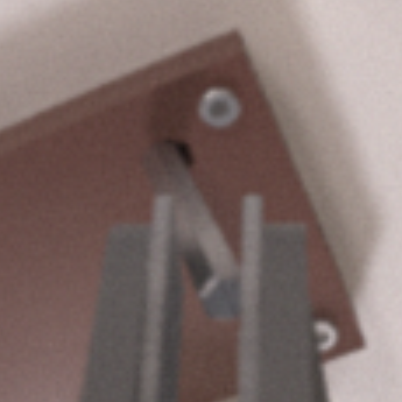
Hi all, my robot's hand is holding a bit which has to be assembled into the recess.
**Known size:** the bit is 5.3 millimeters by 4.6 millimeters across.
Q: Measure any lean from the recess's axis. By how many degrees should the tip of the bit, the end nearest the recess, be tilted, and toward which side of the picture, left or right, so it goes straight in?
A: 10° to the right
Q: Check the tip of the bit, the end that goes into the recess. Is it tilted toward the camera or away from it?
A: Away from it
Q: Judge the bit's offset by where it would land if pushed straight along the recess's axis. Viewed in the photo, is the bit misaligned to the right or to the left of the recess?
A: Left
